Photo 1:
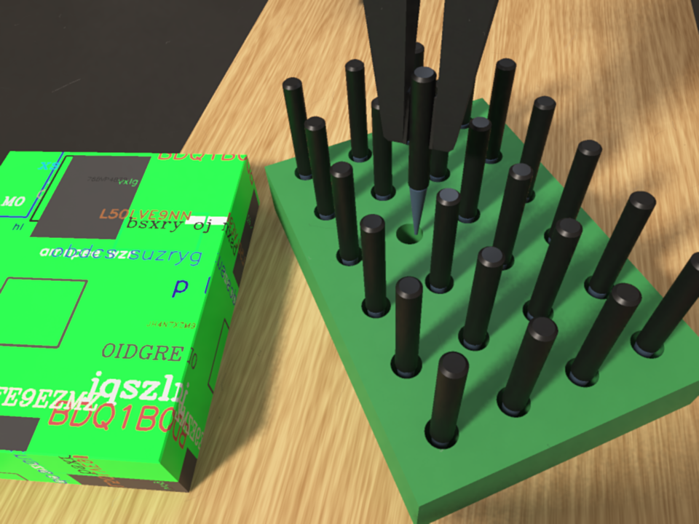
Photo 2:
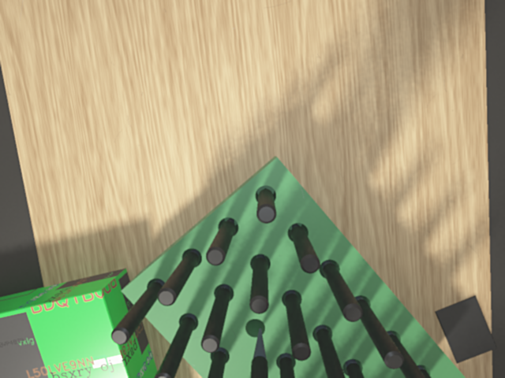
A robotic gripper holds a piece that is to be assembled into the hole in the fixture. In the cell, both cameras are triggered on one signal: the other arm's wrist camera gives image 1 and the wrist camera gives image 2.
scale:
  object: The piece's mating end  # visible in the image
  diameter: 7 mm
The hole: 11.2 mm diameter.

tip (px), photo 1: [416, 233]
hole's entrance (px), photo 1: [409, 233]
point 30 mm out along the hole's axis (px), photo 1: [411, 181]
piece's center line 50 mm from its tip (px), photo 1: [420, 139]
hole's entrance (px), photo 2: [255, 328]
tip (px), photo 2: [260, 329]
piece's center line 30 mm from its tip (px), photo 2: [259, 364]
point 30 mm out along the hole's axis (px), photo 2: [253, 362]
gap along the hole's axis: 1.1 mm
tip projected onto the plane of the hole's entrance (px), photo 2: [260, 328]
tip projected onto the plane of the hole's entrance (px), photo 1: [416, 235]
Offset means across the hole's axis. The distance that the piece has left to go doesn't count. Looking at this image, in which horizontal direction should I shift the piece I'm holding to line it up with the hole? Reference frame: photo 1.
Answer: To the left.
